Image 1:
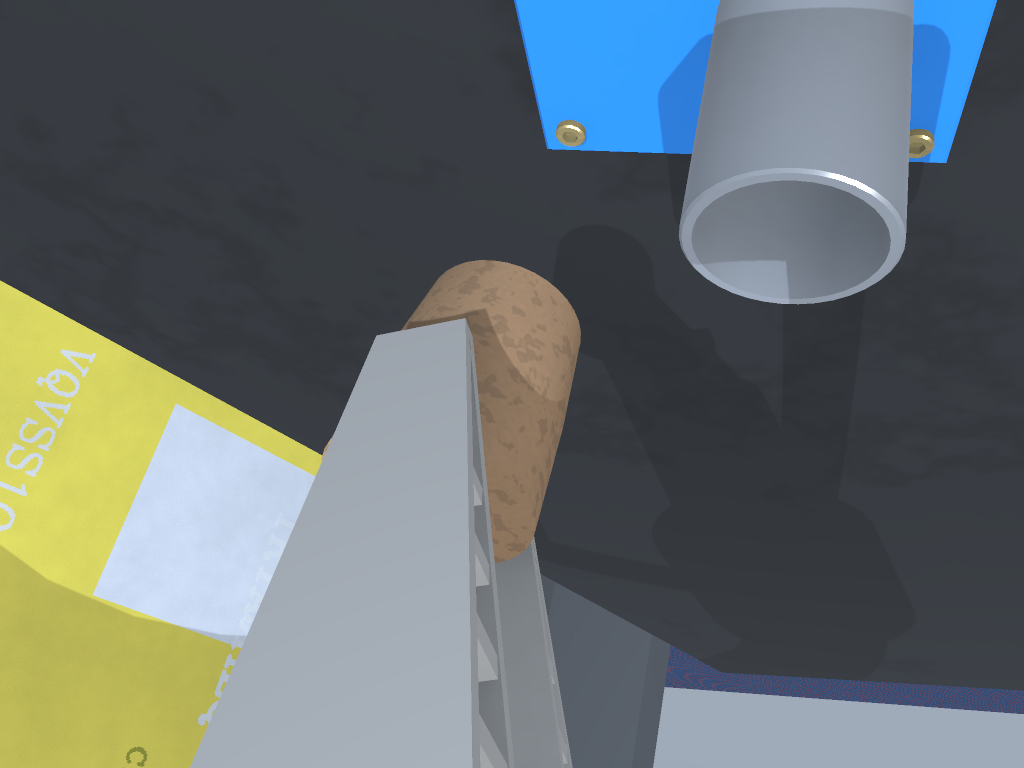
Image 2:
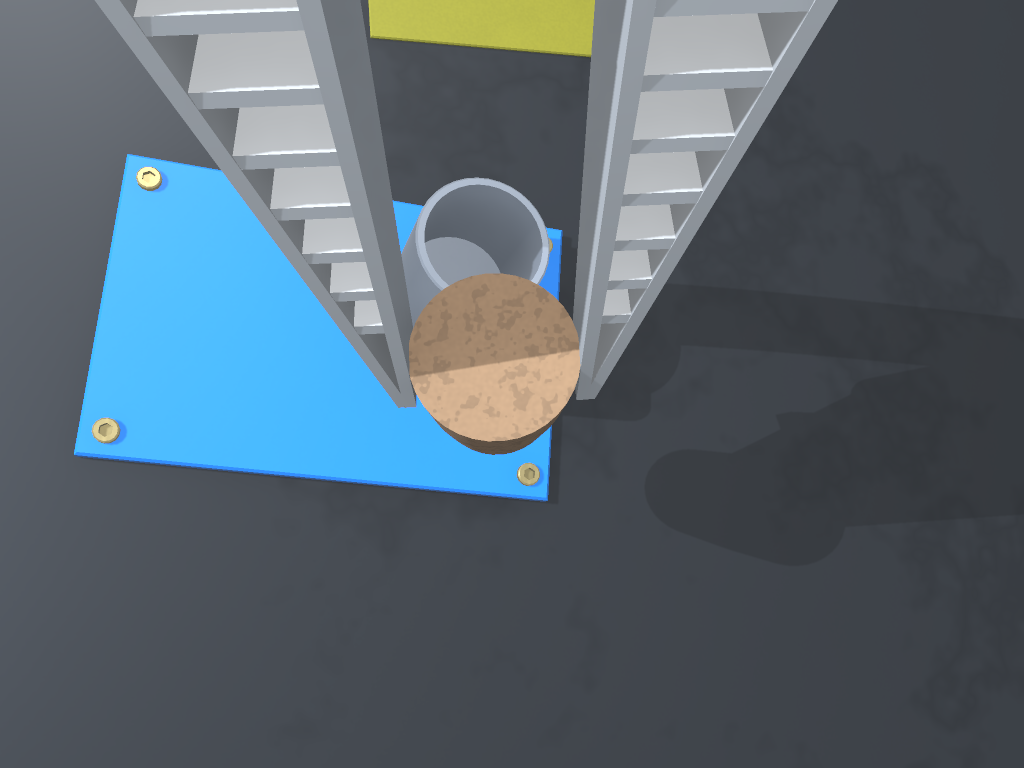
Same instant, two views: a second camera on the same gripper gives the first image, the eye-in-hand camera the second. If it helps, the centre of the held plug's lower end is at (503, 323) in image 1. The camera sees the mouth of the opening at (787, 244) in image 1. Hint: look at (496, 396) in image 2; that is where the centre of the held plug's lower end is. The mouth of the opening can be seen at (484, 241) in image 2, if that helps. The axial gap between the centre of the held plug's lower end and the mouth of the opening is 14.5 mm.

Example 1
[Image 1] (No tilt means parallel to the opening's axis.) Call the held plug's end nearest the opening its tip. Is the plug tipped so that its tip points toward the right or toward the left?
Its tip points toward the right.

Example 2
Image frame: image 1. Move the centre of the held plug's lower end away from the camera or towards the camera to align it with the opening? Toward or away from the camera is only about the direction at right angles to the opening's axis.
Towards

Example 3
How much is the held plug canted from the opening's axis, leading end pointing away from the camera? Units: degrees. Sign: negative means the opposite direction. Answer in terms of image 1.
15.0

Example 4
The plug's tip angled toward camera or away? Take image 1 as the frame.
away

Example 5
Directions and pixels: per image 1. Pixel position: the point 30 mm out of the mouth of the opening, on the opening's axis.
(764, 463)

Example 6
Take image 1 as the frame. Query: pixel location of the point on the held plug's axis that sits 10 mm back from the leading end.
(479, 377)

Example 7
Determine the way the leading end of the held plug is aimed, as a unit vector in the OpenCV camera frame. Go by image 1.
[0.28, -0.71, 0.65]

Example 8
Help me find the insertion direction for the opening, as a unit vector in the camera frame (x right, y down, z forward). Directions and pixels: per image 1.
[0.22, -0.87, 0.44]

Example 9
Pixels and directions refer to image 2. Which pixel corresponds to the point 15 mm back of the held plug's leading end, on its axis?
(495, 376)

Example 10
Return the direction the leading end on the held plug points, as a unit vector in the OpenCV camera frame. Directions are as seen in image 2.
[-0.01, 0.21, 0.98]

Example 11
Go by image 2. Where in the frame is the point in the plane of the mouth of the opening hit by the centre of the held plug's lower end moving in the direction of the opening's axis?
(476, 411)

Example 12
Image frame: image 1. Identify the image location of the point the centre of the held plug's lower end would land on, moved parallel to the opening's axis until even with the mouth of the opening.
(527, 233)
